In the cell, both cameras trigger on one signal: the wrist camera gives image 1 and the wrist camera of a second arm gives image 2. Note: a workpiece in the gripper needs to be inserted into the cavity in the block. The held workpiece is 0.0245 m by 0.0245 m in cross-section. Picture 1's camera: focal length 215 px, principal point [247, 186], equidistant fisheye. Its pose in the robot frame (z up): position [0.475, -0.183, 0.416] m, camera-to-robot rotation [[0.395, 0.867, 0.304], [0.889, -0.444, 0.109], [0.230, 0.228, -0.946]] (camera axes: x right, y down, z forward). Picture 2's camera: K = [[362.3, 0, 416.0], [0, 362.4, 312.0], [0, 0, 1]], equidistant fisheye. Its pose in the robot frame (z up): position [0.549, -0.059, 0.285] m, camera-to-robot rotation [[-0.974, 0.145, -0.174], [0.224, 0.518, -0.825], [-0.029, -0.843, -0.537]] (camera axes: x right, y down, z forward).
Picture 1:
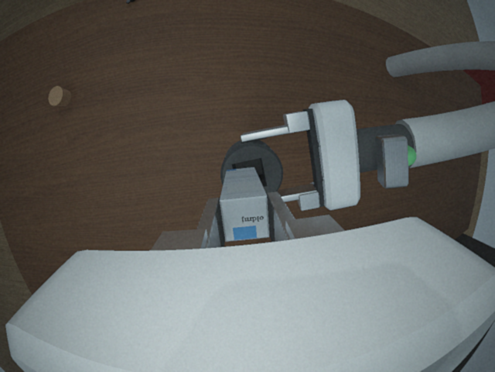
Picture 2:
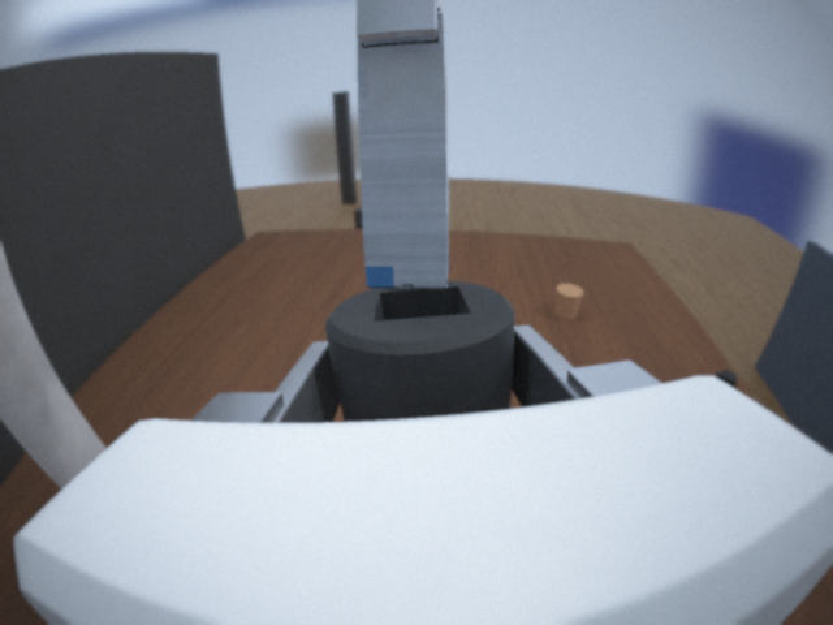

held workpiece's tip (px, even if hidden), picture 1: [241, 181]
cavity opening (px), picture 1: [249, 175]
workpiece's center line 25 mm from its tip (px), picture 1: [242, 189]
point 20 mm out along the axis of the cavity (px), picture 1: [250, 181]
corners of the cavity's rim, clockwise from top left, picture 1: [231, 164], [261, 157], [267, 186], [238, 192]
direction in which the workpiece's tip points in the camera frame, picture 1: [-0.05, -0.26, 0.96]
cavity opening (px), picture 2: [420, 301]
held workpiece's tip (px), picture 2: [410, 277]
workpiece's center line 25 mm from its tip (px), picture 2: [408, 203]
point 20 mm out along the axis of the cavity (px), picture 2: [415, 239]
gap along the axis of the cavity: 5.9 mm
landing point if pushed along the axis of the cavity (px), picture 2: [412, 294]
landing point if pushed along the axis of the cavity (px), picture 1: [241, 179]
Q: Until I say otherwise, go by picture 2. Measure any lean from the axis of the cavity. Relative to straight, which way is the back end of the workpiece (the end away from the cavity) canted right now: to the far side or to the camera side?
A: Camera side
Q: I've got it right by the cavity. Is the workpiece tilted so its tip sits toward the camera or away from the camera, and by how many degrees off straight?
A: Tip away from the camera, 2°
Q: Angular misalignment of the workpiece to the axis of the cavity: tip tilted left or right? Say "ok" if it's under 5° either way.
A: ok
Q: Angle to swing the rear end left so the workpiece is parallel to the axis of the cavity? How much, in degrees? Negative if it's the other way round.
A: 3
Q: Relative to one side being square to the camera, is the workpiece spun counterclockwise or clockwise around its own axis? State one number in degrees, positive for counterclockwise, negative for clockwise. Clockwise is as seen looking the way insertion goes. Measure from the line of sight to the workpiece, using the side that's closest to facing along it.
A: -7
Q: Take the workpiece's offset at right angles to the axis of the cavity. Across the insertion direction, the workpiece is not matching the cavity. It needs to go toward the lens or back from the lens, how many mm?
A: Toward the lens, 8.3 mm.
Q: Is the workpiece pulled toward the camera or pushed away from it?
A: pushed
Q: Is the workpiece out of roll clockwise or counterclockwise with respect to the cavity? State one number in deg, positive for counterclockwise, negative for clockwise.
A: -7
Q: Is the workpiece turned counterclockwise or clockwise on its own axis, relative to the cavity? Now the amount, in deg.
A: clockwise, 7°
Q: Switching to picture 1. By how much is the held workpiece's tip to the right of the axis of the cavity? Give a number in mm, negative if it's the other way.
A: -7.9
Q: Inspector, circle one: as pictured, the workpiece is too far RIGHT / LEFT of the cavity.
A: Left
